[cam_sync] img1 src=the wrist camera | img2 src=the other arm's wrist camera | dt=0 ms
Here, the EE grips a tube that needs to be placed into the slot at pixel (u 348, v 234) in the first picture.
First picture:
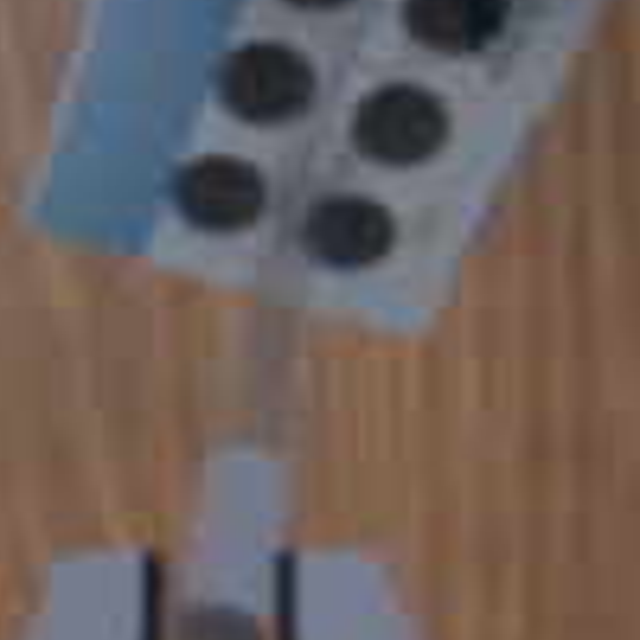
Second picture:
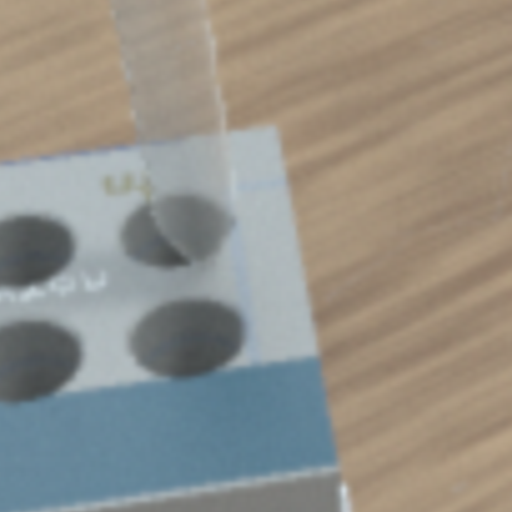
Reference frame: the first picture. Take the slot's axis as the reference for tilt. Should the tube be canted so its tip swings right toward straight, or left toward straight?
Left
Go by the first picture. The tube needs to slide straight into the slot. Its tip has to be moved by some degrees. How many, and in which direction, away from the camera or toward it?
2 degrees, toward the camera.
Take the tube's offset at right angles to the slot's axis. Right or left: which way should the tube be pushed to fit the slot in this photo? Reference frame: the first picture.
It should be pushed to the right.
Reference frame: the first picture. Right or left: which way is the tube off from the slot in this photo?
It's off to the left.
